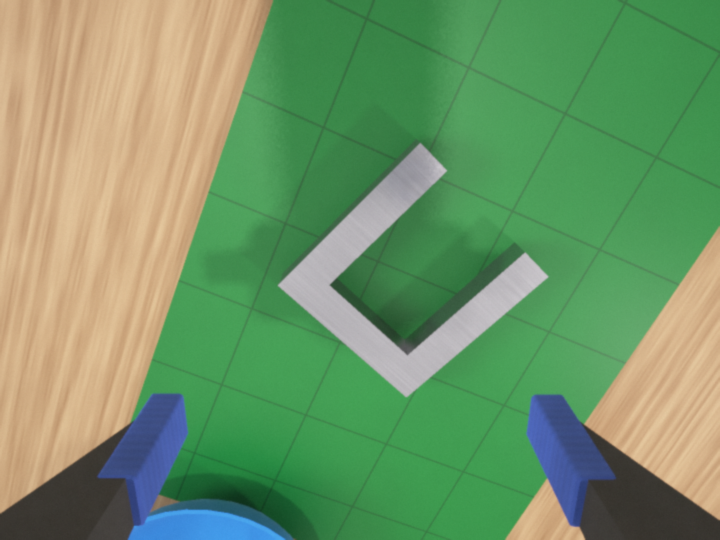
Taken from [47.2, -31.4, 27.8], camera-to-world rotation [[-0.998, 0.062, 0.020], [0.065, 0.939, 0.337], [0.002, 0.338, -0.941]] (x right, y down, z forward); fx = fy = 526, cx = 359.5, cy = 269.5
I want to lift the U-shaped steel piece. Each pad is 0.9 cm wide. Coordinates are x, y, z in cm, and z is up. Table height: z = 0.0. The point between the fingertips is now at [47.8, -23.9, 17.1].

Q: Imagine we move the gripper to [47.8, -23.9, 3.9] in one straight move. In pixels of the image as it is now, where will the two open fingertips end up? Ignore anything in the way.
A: [272, 248] and [444, 249]

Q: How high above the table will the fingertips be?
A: 3.9 cm

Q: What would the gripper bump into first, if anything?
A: Nothing

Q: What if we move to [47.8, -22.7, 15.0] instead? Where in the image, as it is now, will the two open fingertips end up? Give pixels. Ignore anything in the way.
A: [216, 404] and [503, 405]

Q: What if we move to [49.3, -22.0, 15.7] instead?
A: [159, 445] and [454, 446]
